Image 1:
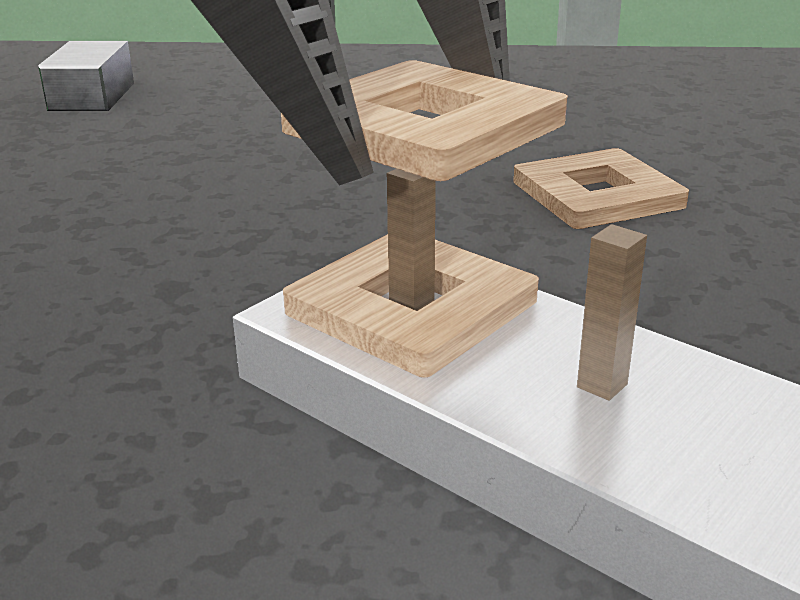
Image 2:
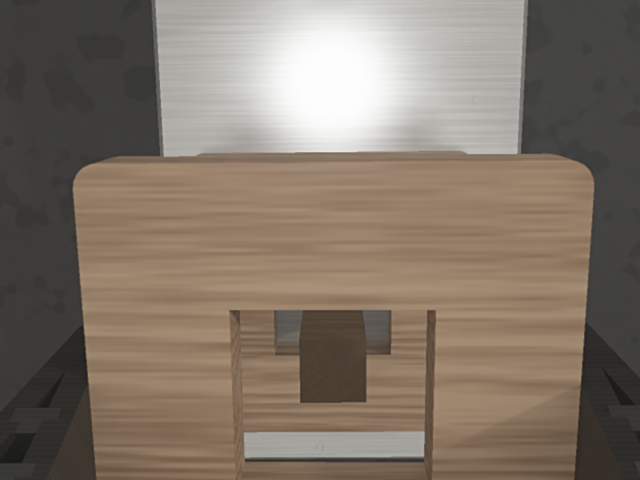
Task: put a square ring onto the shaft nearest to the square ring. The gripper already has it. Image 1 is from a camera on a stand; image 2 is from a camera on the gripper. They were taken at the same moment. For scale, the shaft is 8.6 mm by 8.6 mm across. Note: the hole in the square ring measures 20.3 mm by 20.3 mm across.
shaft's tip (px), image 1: [411, 171]
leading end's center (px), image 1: [424, 127]
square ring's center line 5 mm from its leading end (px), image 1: [425, 107]
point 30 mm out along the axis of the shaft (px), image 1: [410, 51]
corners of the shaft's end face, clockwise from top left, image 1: [386, 172], [408, 162], [435, 170], [413, 181]
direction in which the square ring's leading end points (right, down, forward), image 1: [0.00, 0.87, 0.49]
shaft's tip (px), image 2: [333, 371]
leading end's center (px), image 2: [333, 378]
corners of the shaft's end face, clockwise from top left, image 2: [299, 340], [366, 339], [366, 402], [300, 402]
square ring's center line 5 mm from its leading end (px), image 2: [333, 397]
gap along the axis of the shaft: 12 mm
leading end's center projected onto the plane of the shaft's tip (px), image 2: [333, 339]
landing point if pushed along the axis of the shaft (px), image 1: [424, 176]
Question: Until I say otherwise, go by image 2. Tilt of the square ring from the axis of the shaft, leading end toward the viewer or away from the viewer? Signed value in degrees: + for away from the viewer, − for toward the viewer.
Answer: 0
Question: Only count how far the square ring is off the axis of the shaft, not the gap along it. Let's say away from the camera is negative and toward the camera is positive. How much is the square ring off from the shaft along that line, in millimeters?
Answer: +4 mm
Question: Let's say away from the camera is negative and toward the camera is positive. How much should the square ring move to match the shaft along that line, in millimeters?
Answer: -4 mm
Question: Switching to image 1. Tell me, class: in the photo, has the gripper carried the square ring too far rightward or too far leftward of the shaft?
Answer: It has carried it too far rightward.
